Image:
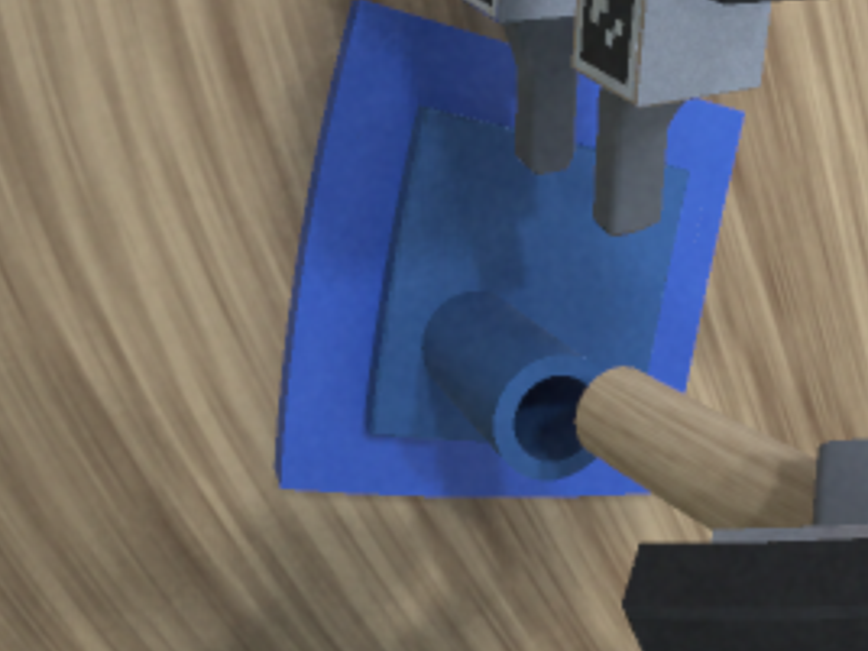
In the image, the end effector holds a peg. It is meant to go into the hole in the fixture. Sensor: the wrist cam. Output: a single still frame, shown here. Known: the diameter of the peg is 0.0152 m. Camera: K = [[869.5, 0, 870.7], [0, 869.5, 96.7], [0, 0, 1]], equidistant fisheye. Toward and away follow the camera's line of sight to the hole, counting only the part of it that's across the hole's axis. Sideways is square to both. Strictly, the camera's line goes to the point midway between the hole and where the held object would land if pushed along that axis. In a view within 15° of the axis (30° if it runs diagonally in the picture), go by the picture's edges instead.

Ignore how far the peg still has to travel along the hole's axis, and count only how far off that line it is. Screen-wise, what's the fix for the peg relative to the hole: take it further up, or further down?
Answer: Take it further down on the screen.

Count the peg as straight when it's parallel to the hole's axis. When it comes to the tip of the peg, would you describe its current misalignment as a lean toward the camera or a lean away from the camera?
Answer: Toward

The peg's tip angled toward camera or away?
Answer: toward

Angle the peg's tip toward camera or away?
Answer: away
